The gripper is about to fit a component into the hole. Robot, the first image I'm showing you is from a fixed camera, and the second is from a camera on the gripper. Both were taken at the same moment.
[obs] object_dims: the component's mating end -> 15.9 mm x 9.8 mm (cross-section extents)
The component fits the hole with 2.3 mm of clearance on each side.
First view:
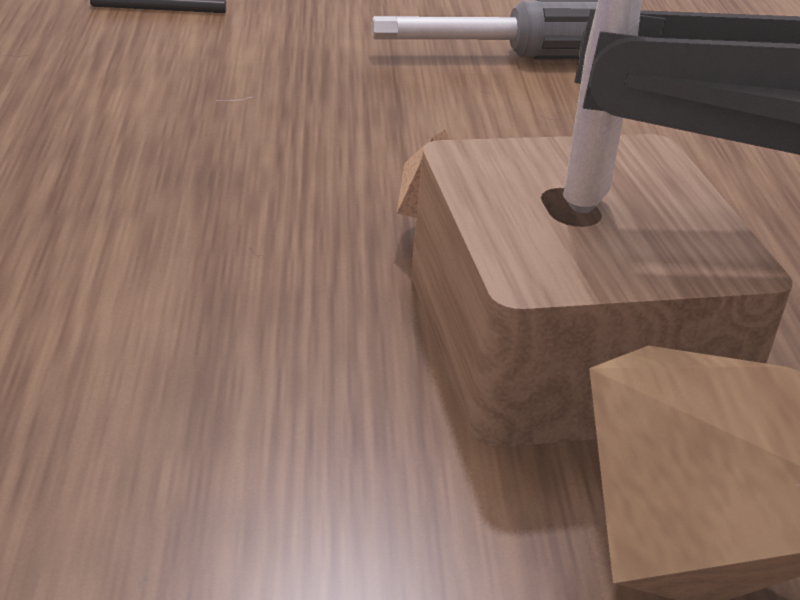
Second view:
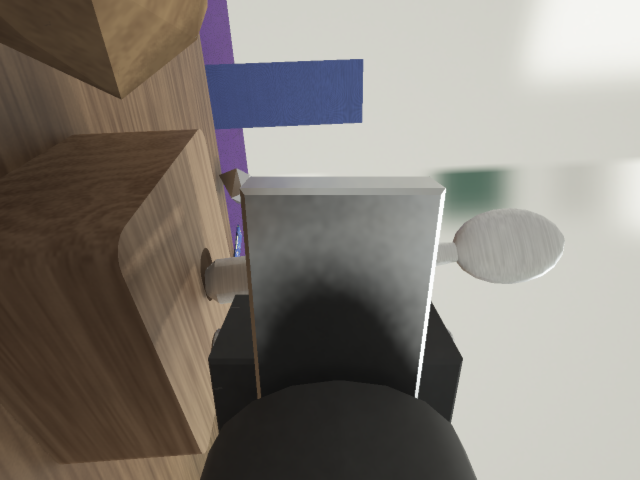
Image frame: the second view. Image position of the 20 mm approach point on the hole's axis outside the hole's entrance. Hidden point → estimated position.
[263, 271]

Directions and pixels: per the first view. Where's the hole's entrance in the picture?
[571, 206]

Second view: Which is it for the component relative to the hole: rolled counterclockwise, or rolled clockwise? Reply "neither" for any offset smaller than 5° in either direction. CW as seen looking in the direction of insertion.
clockwise

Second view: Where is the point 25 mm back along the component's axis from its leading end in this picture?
[278, 274]

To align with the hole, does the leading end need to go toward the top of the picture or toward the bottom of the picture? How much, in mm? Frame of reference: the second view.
3 mm up

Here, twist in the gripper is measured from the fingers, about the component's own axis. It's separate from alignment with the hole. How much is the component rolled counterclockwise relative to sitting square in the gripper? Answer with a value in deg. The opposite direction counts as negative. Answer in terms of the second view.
-32

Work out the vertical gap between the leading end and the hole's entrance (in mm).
0

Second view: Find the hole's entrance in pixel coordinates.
[208, 274]

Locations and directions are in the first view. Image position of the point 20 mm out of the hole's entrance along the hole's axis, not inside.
[583, 139]

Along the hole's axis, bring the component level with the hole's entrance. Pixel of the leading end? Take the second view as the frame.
[206, 282]

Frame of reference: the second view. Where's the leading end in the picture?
[207, 282]

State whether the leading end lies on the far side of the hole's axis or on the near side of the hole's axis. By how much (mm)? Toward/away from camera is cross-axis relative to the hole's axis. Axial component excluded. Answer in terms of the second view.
3 mm to the near side

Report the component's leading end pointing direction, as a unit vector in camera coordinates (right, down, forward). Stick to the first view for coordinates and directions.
[-0.04, 0.78, 0.62]

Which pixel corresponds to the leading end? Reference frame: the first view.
[584, 203]

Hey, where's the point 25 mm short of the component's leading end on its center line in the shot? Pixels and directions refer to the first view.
[598, 122]

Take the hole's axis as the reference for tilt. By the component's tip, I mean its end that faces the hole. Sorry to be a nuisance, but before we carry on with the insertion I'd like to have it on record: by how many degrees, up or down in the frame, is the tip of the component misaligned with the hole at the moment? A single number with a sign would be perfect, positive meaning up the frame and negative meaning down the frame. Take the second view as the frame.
-4°

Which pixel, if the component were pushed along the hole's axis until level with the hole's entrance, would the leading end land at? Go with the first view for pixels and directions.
[584, 205]

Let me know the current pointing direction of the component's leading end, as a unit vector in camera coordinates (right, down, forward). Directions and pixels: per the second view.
[-0.99, 0.12, -0.04]

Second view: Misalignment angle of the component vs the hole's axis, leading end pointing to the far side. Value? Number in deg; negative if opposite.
0

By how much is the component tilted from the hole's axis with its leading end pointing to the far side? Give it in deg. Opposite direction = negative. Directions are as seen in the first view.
4

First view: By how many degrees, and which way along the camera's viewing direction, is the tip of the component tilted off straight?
4° away from the camera

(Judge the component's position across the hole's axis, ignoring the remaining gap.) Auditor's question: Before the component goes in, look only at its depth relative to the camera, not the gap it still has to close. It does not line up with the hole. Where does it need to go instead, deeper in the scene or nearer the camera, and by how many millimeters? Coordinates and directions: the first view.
Nearer the camera, 2 mm

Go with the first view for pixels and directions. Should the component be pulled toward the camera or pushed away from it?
pulled
